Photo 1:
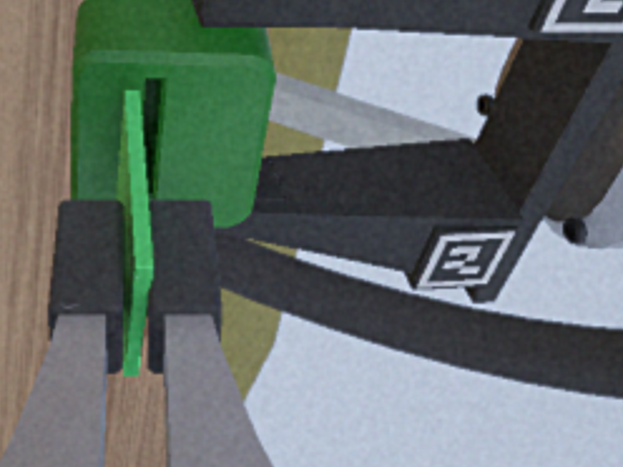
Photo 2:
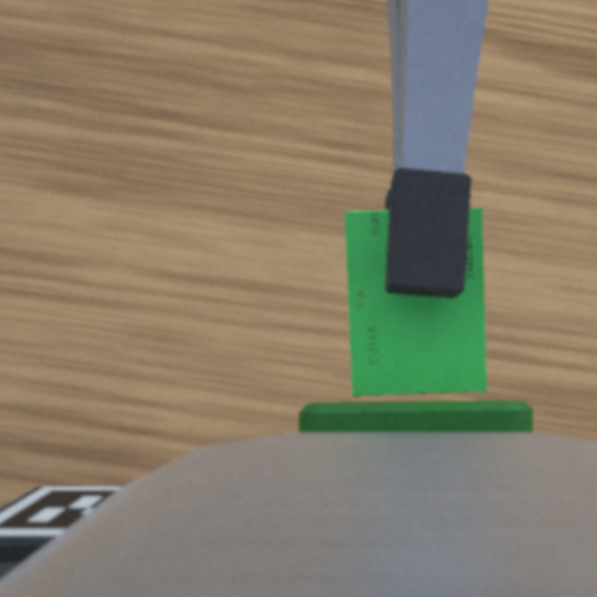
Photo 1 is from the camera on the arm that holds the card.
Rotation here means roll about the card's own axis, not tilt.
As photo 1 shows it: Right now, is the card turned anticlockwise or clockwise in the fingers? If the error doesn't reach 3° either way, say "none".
clockwise
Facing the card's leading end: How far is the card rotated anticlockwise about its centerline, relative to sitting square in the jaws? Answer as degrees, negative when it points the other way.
4
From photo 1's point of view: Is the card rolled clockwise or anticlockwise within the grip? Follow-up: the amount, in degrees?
clockwise, 4°
